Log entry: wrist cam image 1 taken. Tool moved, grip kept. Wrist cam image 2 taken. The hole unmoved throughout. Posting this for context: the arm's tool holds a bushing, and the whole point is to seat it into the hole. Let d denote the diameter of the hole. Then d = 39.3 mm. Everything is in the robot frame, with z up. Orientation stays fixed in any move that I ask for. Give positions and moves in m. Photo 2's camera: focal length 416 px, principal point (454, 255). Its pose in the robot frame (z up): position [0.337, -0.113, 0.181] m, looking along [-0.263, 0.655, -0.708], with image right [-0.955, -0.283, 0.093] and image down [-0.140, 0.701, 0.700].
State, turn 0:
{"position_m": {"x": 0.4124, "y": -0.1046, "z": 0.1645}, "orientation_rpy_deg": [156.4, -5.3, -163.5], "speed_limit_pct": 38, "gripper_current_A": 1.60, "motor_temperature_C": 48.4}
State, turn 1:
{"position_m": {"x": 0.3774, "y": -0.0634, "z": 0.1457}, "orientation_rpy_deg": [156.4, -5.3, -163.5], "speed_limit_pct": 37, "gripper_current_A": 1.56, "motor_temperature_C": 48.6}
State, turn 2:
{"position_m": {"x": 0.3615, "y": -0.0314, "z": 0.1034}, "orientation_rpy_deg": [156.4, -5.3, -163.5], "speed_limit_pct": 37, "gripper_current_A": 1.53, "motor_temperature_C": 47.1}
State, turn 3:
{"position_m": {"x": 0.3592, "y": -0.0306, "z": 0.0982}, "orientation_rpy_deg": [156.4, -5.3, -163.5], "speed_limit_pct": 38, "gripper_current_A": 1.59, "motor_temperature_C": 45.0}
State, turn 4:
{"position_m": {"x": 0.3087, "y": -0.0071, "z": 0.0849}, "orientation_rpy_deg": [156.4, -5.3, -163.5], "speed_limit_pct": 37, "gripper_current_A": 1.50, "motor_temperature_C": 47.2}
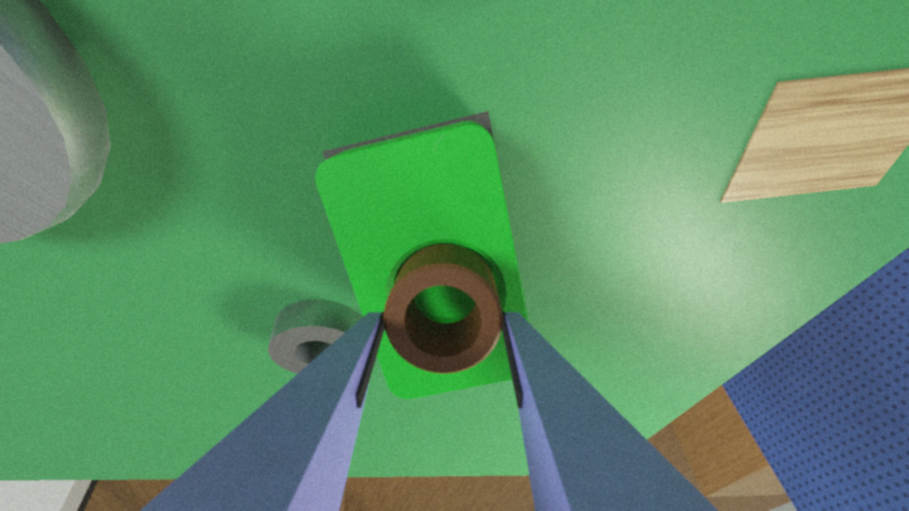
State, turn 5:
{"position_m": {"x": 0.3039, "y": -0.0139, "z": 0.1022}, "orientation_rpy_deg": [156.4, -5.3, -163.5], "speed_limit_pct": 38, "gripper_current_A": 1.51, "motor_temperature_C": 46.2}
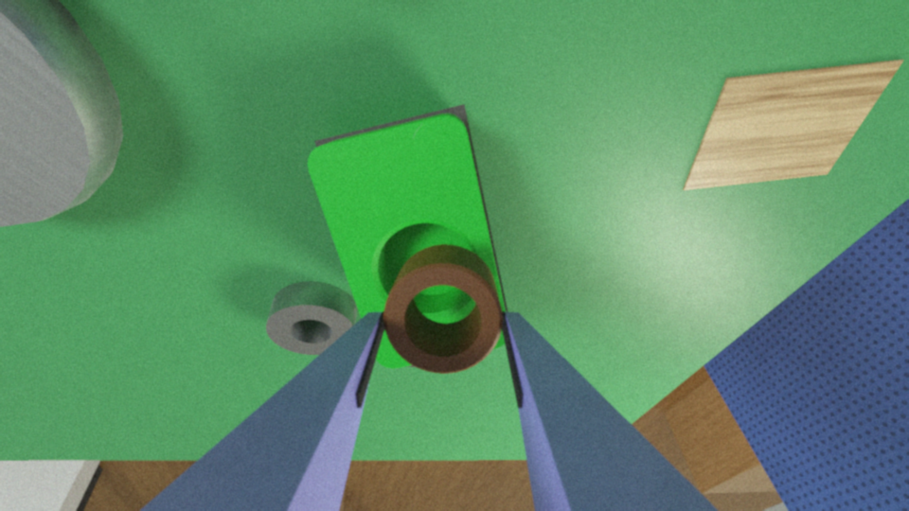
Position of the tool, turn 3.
{"x": 0.3592, "y": -0.0306, "z": 0.0982}

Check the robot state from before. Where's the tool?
{"x": 0.3039, "y": -0.0139, "z": 0.1022}

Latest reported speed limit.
38%

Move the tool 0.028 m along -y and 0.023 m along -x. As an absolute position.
{"x": 0.2809, "y": -0.0419, "z": 0.1022}
